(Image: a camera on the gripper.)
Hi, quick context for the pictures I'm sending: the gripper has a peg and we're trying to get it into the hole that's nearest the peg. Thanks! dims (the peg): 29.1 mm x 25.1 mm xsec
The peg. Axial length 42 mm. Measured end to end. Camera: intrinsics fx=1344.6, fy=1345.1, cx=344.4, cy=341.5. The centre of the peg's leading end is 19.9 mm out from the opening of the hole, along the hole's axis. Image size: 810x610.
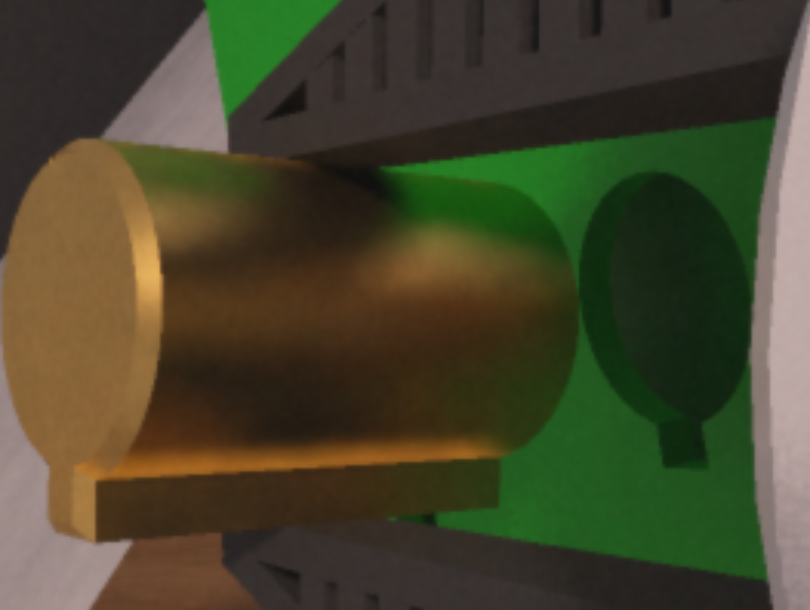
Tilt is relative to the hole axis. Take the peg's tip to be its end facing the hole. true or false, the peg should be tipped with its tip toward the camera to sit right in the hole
true

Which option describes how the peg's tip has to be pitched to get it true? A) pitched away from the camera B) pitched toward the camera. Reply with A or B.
B

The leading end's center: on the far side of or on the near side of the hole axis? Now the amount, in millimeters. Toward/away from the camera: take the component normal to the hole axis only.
0 mm

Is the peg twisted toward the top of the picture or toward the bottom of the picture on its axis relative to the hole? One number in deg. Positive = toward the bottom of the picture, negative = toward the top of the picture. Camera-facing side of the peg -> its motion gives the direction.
5

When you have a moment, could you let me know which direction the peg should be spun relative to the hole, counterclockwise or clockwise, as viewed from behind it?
Counterclockwise

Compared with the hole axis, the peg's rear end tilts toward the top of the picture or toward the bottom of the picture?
up

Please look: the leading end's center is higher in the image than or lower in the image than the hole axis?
higher

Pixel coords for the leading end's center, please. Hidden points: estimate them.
(486, 320)

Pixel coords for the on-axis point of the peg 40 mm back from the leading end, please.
(83, 311)

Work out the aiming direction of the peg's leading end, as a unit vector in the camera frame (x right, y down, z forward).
[0.80, 0.01, 0.60]

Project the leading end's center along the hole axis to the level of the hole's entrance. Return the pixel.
(657, 291)
